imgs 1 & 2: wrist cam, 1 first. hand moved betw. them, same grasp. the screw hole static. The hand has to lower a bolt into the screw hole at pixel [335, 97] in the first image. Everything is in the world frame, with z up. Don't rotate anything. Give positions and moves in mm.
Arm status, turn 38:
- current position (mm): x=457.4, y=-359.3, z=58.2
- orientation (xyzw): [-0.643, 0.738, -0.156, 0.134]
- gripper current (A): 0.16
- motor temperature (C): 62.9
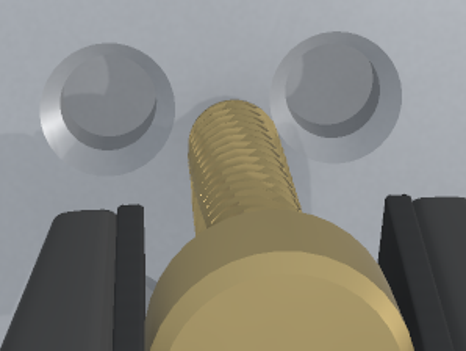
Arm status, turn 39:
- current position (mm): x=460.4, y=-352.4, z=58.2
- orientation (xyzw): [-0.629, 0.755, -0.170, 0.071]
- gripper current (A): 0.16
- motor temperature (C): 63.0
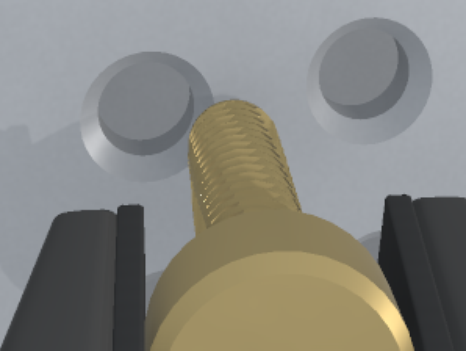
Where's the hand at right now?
x=460.4, y=-352.4, z=58.2
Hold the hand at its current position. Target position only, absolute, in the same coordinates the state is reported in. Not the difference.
x=460.4, y=-352.4, z=58.2
